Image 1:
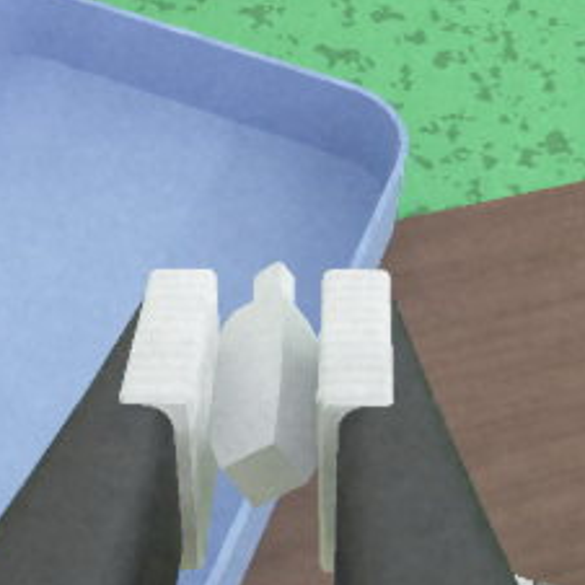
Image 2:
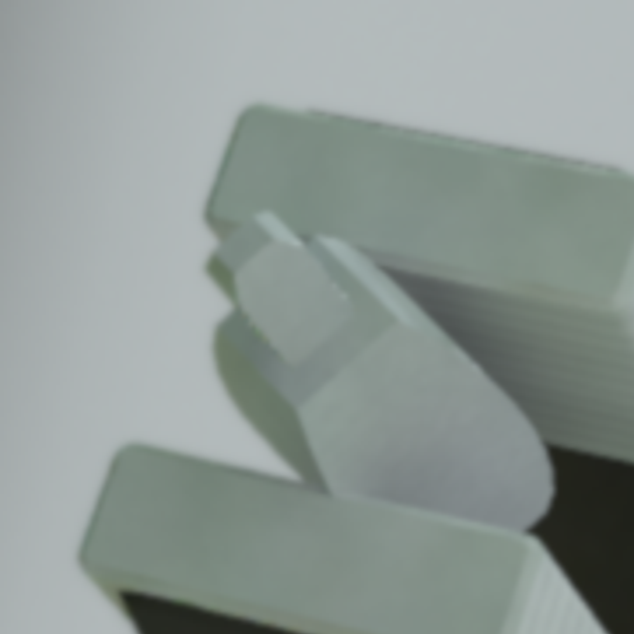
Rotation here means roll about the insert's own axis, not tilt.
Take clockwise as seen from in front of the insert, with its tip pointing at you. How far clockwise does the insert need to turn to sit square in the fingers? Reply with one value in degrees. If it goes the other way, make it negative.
-31
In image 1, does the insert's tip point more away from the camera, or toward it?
away
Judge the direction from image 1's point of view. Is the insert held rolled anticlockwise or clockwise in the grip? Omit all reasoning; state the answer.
anticlockwise
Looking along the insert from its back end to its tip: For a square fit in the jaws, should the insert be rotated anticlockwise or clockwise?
clockwise
